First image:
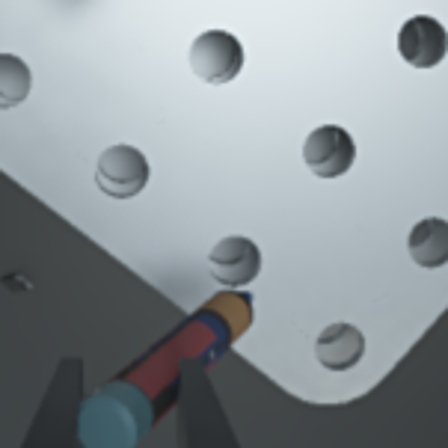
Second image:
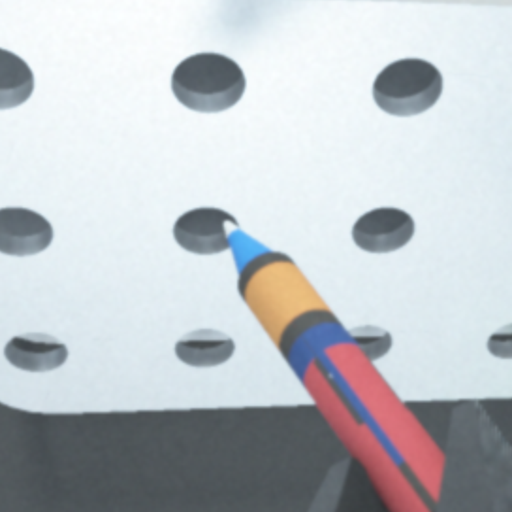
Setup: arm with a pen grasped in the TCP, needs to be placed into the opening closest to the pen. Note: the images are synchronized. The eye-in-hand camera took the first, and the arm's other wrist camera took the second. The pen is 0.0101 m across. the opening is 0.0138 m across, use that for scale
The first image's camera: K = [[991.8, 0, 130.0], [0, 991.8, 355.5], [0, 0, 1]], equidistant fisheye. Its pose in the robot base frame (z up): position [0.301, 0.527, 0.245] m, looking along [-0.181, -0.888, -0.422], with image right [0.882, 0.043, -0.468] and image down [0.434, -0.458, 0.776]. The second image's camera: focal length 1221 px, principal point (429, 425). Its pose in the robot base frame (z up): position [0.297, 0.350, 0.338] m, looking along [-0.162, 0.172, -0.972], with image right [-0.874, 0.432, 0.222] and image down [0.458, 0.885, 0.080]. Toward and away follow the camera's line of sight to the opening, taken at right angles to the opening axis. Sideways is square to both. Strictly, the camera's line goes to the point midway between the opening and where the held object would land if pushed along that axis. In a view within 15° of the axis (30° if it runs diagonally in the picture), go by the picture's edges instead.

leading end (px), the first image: (251, 293)
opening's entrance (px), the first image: (235, 261)
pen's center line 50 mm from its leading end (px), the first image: (179, 359)
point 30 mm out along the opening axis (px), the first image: (248, 294)
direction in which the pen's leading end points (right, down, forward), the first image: [0.37, -0.29, 0.88]
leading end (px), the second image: (226, 223)
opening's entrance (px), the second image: (208, 83)
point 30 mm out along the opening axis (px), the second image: (218, 198)
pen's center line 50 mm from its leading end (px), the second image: (358, 403)
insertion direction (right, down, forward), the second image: [-0.16, -0.80, 0.58]
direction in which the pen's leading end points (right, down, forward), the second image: [-0.48, -0.61, 0.63]
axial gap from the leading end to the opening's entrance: 34.6 mm
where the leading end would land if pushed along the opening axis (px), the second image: (214, 90)
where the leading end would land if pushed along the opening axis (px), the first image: (235, 254)

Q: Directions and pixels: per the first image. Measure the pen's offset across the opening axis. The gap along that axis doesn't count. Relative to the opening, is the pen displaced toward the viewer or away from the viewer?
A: Toward the viewer

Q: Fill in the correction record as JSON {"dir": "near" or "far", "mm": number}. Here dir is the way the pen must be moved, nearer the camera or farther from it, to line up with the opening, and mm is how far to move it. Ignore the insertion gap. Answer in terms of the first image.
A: {"dir": "far", "mm": 1.6}

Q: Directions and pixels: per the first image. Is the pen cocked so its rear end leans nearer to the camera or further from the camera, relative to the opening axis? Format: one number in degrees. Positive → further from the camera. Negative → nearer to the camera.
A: -10

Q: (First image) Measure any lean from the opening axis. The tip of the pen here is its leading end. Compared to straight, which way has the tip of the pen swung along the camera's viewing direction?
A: Away from the camera

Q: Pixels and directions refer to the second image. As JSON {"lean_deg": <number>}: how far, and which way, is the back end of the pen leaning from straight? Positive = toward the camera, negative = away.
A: {"lean_deg": 11}

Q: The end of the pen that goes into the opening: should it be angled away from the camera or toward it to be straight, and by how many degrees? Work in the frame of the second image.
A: Toward the camera, 11°
